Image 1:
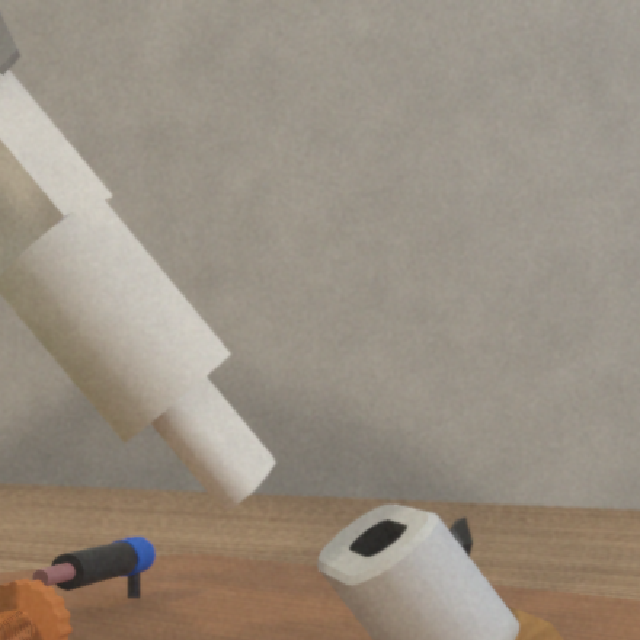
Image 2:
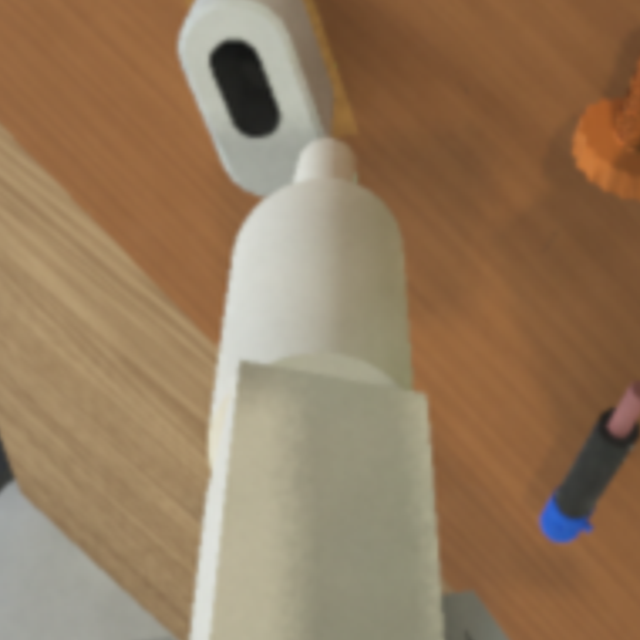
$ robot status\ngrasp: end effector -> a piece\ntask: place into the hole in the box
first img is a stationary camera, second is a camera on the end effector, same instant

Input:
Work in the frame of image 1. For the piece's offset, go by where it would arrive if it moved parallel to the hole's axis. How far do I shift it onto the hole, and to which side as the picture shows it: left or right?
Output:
13.7 mm to the right
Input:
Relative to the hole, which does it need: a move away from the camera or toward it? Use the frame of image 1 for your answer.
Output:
toward
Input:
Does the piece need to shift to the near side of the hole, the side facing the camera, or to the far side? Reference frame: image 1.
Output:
near
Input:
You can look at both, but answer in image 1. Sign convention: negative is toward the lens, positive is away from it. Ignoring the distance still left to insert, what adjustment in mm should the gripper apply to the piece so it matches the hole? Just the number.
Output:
-11.7
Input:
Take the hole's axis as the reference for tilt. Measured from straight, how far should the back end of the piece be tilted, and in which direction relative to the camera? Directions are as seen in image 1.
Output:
2.2°, toward the camera
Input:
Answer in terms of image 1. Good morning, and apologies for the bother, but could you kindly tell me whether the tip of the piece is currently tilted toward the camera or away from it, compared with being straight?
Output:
Toward
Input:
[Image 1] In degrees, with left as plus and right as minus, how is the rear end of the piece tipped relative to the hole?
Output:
+1.8°
